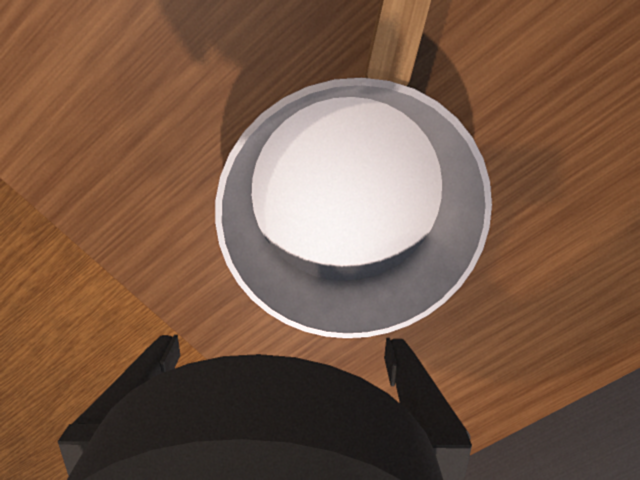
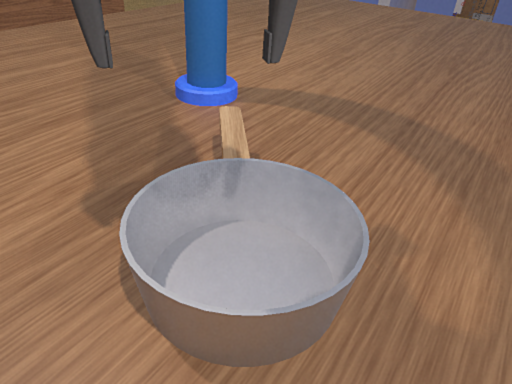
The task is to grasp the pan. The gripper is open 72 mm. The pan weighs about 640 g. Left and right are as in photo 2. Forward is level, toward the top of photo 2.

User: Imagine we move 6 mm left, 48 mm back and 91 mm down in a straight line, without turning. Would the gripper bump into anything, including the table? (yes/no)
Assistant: no
